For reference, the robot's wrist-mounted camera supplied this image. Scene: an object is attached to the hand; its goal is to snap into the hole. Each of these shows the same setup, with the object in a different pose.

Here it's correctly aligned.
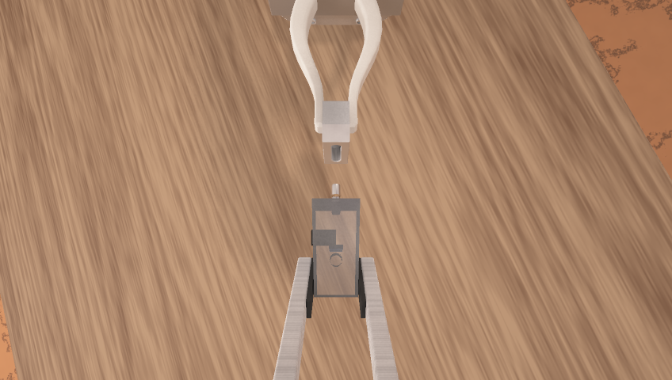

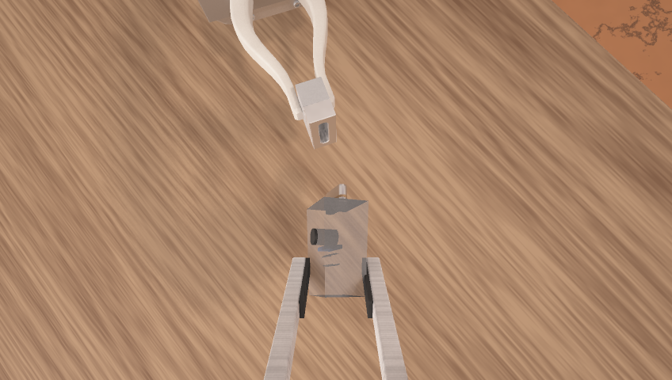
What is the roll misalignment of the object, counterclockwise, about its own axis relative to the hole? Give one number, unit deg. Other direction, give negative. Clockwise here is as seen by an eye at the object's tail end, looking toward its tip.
-21

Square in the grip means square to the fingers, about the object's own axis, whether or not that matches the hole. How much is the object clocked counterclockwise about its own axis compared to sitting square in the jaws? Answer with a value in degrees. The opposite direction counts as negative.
-20

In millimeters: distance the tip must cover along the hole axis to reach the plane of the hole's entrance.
31.0 mm

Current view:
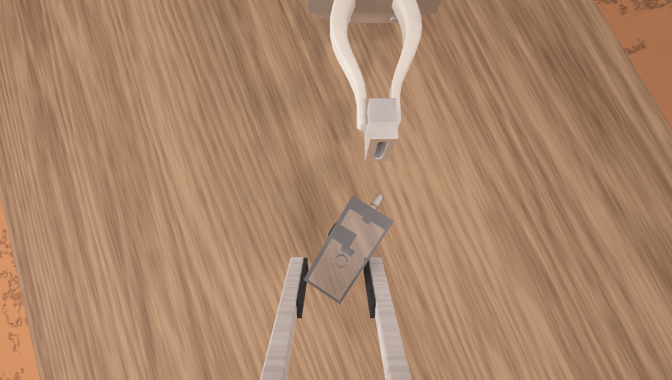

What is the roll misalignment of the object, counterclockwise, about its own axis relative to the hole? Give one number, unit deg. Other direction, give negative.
0

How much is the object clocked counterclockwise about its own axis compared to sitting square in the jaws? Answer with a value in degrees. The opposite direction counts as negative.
0

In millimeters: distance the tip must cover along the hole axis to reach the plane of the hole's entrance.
29.7 mm

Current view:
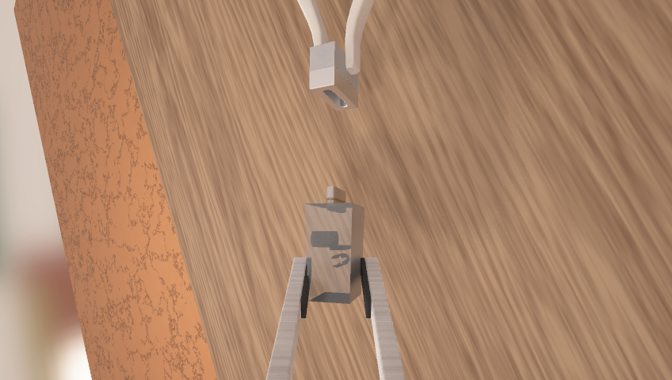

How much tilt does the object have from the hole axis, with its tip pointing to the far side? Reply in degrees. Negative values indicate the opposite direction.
0

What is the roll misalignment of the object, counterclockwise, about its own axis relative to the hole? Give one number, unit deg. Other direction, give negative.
-8

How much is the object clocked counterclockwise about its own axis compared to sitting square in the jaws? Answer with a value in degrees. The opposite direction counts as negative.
16

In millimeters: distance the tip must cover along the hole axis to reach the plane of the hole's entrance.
51.9 mm

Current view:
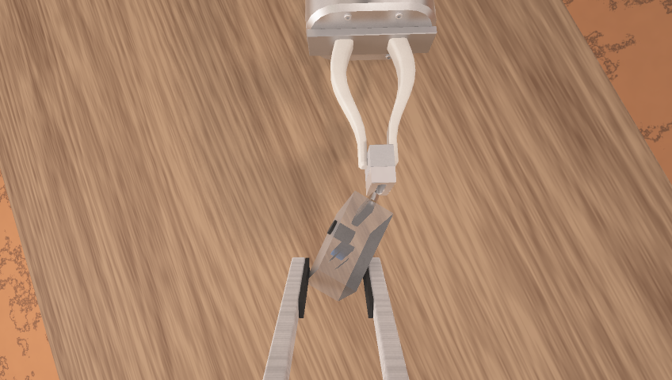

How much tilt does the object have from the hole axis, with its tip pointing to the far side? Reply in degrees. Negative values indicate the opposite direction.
26

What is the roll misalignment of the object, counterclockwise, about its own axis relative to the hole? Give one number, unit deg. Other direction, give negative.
-15

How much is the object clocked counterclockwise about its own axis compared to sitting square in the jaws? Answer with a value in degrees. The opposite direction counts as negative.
-20

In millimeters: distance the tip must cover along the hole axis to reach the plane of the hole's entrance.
10.2 mm

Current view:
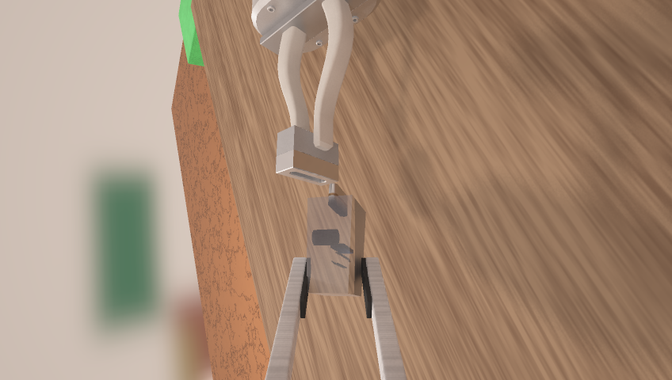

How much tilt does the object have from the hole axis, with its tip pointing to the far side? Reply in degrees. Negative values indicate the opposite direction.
5

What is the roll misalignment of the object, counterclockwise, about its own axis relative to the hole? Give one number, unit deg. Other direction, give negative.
-25

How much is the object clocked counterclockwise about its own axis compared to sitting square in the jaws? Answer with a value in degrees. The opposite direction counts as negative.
17

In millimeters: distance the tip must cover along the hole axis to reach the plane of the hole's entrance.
6.9 mm

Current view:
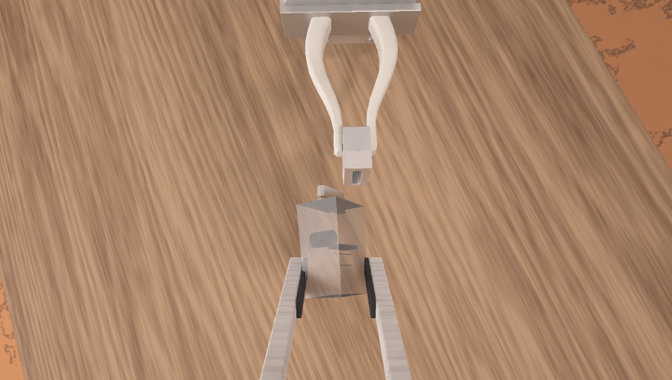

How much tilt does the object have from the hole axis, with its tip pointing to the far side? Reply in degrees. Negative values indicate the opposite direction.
0

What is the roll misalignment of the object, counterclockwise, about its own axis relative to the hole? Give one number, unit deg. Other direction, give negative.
31

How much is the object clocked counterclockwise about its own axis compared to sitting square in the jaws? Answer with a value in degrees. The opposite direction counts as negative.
31

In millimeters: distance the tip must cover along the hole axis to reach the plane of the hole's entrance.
7.6 mm

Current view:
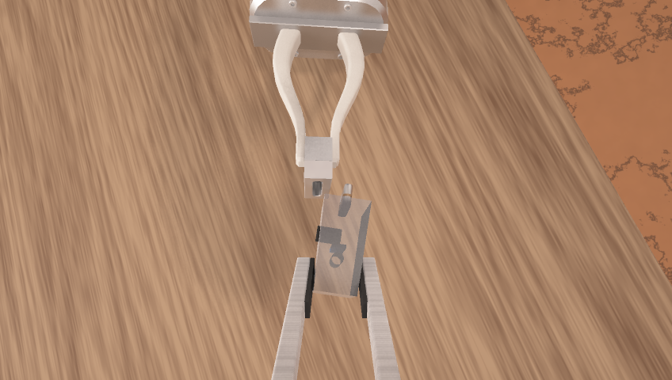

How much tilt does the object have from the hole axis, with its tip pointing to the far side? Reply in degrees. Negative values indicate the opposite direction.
1

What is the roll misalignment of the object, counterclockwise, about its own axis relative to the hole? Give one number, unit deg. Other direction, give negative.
-1

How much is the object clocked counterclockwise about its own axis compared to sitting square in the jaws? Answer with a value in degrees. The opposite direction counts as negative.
-6

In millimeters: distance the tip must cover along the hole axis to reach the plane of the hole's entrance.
0.5 mm
